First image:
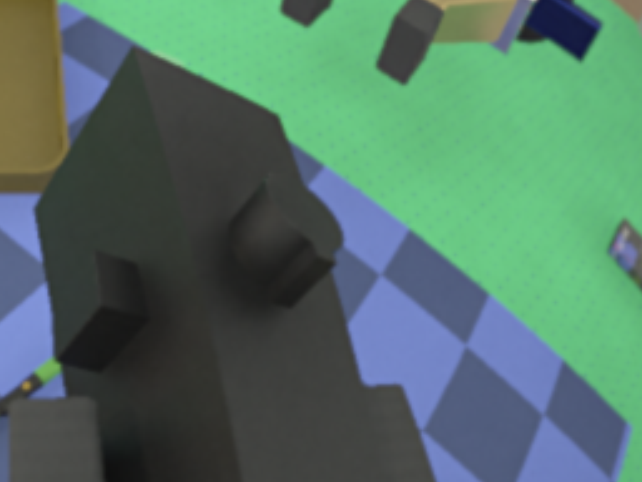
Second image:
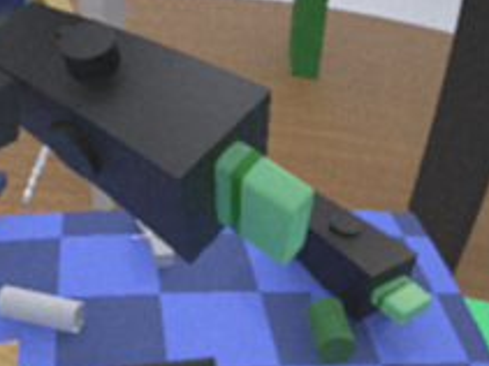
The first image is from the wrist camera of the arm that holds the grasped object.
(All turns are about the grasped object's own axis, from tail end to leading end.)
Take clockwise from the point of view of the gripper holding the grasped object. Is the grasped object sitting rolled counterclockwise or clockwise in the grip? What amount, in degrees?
clockwise, 23 deg

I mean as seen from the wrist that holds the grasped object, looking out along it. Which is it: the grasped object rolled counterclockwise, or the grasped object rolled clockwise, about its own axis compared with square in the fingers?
clockwise

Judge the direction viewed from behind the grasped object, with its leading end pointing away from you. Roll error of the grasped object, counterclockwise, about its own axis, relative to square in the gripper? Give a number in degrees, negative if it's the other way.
-23

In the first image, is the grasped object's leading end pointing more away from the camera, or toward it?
away

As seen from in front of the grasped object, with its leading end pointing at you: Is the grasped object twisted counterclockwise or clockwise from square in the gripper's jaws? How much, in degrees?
counterclockwise, 23 deg
